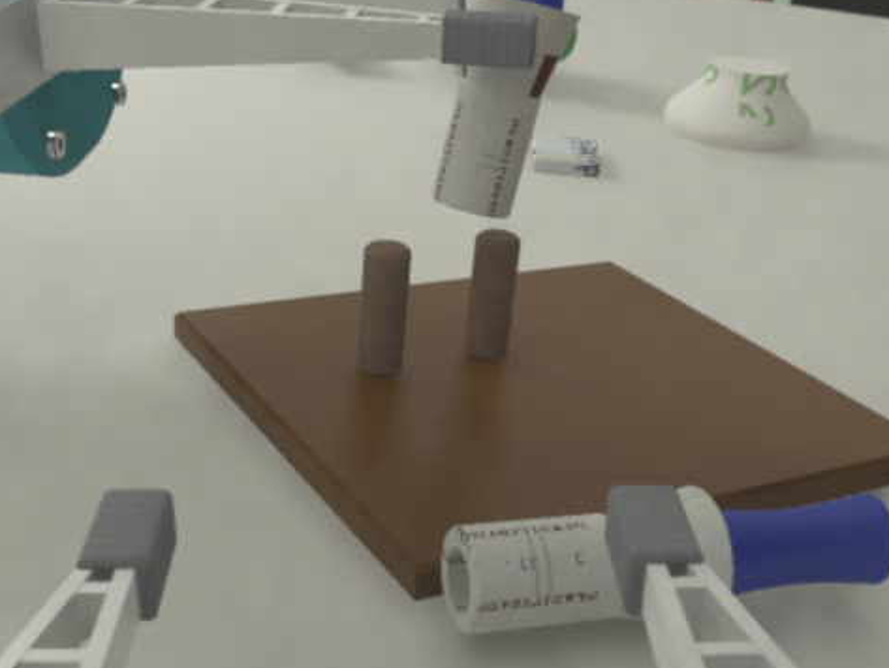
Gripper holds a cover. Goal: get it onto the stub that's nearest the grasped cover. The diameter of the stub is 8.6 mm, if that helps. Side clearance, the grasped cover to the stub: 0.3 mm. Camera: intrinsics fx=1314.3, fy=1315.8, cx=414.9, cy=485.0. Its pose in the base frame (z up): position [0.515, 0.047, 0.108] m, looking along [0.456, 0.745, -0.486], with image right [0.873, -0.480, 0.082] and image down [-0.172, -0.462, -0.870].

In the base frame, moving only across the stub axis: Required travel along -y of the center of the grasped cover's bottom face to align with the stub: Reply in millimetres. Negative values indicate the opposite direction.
0.2
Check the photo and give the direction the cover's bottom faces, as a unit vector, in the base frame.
[-0.20, -0.03, -0.98]
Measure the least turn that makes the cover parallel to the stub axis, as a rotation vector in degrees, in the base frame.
[2, -12, 0]
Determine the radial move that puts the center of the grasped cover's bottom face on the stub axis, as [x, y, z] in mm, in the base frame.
[6.7, -0.2, 0.0]
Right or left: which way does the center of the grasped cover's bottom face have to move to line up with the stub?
right
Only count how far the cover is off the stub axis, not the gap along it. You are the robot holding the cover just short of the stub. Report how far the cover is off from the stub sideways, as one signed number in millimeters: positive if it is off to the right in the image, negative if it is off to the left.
-5.7 mm
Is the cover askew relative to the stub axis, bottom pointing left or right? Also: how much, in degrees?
left, 9°
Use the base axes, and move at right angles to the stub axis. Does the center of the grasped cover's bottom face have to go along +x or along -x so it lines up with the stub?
+x
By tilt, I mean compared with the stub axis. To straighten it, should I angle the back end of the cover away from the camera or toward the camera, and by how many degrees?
Toward the camera, 8 degrees
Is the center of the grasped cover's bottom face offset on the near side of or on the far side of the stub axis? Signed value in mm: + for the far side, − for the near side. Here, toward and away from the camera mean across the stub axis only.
-3.5
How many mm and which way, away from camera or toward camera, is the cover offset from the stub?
3.5 mm toward the camera.
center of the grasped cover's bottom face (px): x=470, y=206
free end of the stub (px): x=498, y=234
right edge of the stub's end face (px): x=517, y=236
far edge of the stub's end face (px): x=499, y=229
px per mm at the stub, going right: 5.4
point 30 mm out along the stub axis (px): x=518, y=69
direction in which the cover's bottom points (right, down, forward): [-0.24, 0.90, 0.36]
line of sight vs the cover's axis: 81°
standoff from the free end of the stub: 5.8 mm
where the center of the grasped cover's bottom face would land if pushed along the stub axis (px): x=467, y=237
